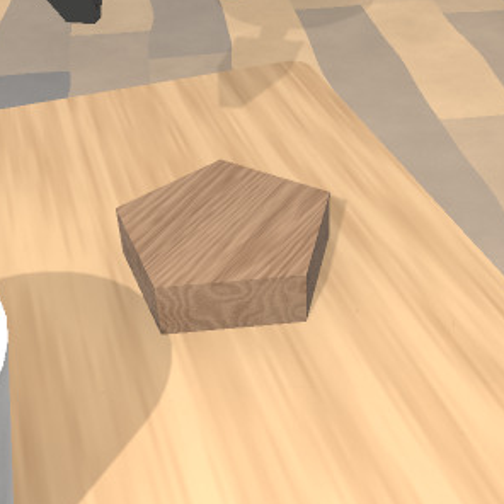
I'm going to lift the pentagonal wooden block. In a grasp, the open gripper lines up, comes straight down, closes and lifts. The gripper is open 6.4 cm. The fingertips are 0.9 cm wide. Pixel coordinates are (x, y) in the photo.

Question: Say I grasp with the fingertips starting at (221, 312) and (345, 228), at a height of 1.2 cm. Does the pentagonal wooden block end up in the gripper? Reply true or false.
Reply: false
